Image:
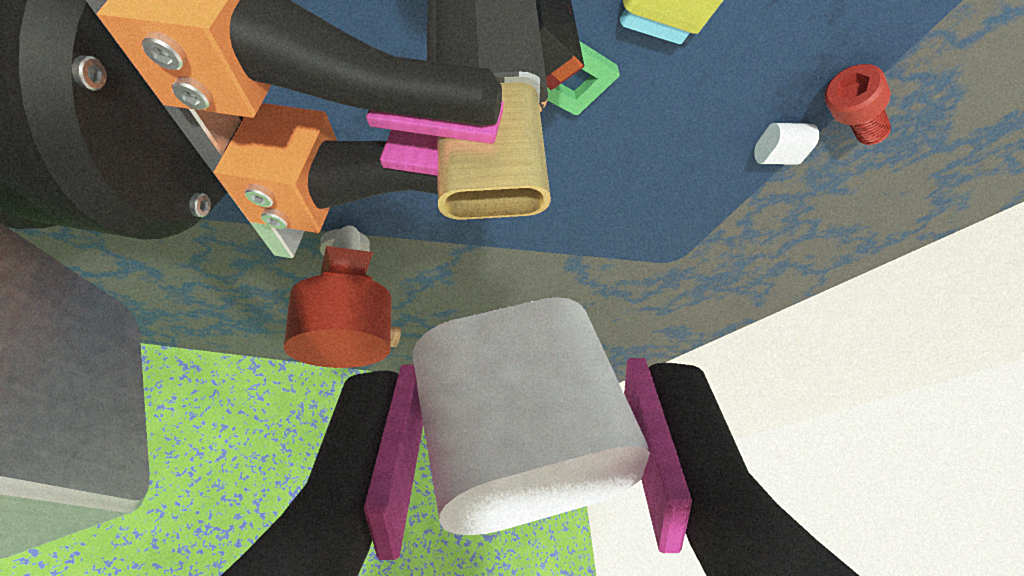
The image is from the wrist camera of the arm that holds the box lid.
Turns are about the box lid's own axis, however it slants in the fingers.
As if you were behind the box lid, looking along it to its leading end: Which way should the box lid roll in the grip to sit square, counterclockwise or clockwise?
clockwise
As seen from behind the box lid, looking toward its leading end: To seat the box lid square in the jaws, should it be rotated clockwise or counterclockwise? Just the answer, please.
clockwise
